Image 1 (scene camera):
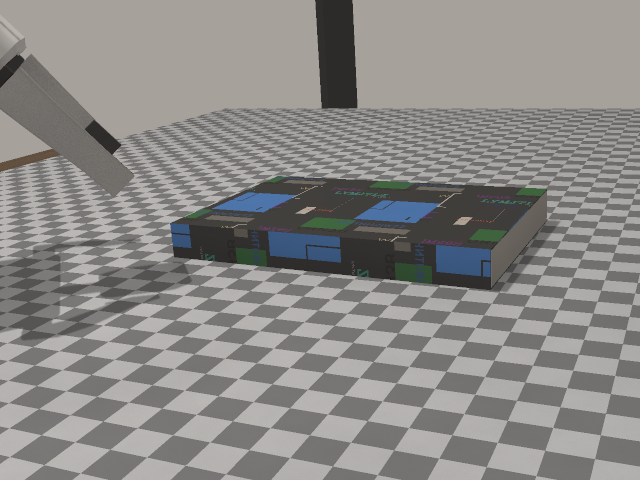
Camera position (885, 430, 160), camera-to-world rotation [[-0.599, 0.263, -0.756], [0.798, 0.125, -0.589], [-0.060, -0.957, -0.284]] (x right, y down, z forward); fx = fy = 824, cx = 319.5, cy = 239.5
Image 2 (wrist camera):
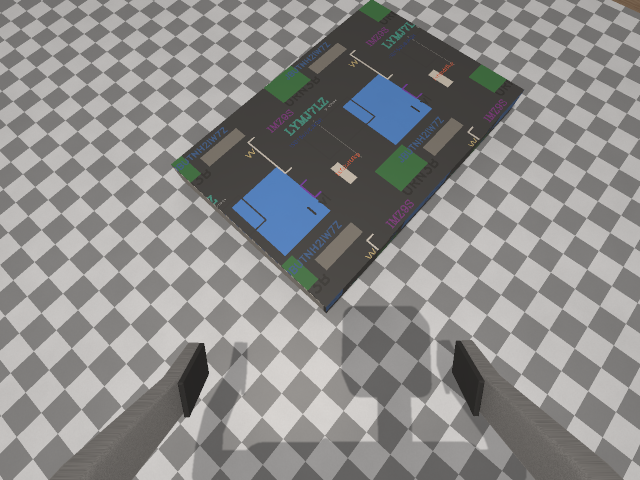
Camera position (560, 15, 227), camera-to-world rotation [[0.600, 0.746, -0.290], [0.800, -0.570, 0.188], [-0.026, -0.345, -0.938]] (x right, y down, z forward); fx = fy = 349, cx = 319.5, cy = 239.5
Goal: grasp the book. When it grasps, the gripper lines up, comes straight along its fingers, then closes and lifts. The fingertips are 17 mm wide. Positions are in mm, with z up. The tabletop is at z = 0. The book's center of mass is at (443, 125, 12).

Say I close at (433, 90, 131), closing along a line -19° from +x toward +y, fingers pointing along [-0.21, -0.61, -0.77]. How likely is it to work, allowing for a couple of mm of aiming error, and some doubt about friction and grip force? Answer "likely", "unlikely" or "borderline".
unlikely
